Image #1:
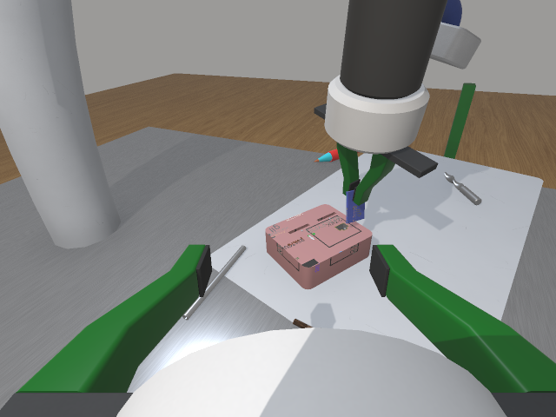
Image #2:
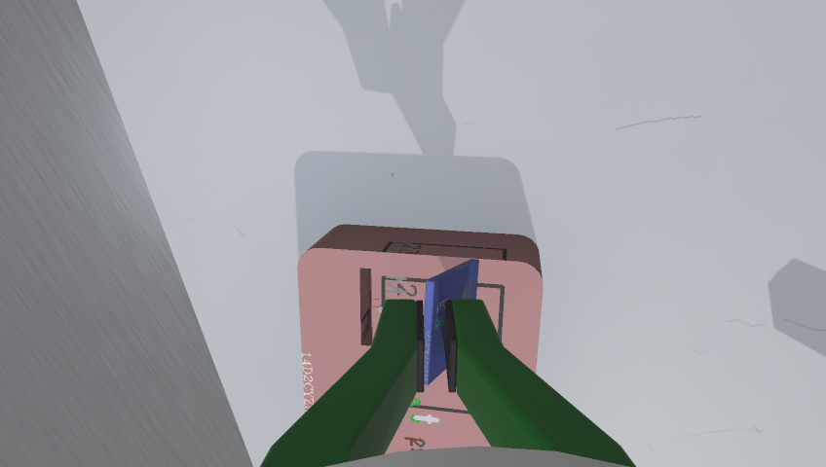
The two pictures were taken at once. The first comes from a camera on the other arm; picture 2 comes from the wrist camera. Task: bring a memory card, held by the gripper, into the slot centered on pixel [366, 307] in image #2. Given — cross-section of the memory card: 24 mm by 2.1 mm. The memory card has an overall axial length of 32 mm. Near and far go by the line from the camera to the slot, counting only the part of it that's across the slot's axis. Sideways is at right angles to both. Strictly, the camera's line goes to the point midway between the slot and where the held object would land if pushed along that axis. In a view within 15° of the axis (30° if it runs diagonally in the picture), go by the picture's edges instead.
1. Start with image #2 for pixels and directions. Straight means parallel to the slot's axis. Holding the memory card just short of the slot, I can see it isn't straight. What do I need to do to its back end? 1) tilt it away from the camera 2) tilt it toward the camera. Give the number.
1

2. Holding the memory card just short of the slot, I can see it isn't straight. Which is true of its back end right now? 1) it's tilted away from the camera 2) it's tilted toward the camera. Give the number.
2

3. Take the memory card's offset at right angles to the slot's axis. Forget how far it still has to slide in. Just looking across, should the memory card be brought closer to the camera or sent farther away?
farther away

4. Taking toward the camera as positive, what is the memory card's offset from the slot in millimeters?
19.6 mm

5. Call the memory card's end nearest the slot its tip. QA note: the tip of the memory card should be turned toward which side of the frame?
Left

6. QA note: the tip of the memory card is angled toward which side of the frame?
Right

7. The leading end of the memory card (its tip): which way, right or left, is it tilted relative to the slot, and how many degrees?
Right, 17°

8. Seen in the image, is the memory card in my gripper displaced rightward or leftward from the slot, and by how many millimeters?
Rightward, 27.5 mm

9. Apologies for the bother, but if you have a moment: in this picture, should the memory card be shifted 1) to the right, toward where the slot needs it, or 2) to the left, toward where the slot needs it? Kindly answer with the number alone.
2

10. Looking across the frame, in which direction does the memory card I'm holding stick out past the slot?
To the right.
